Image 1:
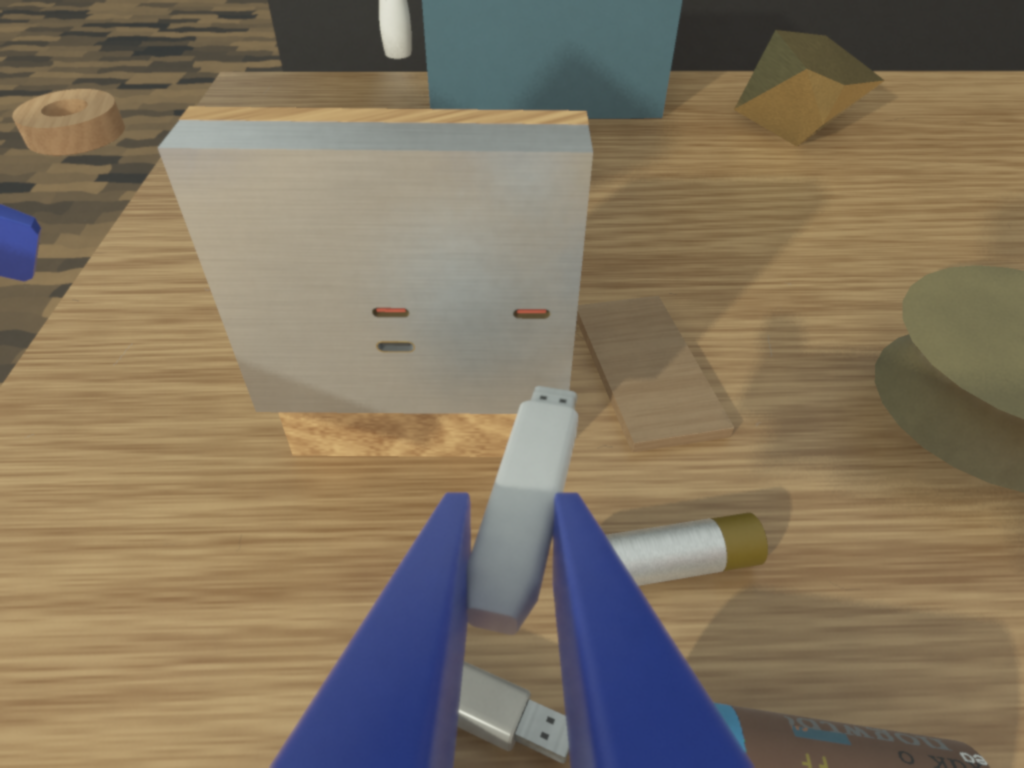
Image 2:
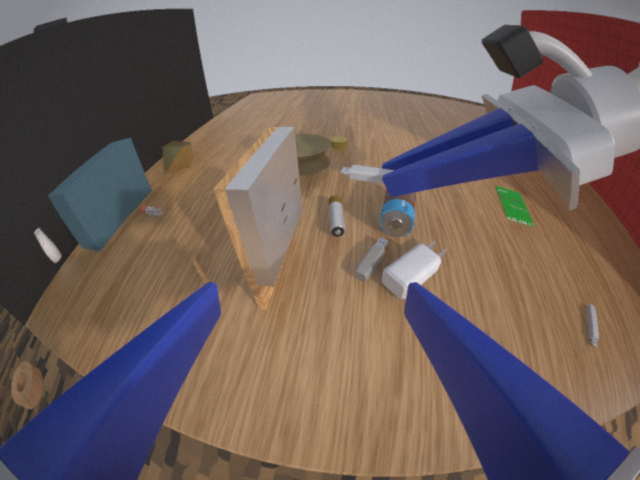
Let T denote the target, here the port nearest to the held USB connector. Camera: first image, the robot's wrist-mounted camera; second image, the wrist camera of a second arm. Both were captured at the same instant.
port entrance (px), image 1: [531, 313]
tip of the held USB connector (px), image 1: [556, 392]
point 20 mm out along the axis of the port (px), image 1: [533, 373]
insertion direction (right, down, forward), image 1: [0.00, -0.71, 0.71]
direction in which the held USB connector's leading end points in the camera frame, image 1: [0.23, -0.64, 0.73]
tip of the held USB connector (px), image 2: [342, 170]
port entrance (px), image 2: [295, 181]
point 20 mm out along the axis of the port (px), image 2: [321, 182]
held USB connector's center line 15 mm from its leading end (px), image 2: [362, 173]
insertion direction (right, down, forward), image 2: [-0.98, -0.10, 0.18]
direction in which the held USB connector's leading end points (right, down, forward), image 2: [-0.90, -0.21, 0.37]
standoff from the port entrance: 34.8 mm
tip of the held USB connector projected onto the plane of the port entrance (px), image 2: [295, 168]
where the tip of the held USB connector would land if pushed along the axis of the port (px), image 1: [549, 281]
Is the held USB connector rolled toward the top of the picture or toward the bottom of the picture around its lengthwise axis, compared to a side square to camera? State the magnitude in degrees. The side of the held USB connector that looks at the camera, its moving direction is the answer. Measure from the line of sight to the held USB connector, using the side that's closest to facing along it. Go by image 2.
Unclear from this view: somewhere between 13 degrees down and 54 degrees down. A closer look or another angle would help.
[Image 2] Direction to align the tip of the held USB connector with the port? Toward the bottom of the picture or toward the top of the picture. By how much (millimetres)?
down, 9.9 mm
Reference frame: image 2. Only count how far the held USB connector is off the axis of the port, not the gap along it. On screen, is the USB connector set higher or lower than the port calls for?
higher
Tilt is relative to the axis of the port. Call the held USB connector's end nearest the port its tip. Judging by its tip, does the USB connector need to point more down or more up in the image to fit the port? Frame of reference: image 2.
down
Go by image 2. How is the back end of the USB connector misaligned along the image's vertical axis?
Tilted down
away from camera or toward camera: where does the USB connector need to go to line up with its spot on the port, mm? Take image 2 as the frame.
away from camera, 1.6 mm
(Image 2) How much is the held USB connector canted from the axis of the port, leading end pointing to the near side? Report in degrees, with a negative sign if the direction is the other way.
-13
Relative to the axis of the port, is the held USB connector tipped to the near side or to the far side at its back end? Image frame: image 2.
near side
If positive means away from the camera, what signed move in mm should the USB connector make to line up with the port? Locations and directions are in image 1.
+9.0 mm
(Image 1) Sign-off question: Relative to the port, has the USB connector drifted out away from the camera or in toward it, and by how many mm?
In toward the camera, 9.0 mm
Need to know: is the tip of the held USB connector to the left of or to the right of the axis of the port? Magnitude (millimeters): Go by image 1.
right, 4.3 mm
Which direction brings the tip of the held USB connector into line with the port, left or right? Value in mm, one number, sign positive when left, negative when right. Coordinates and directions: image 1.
4.3
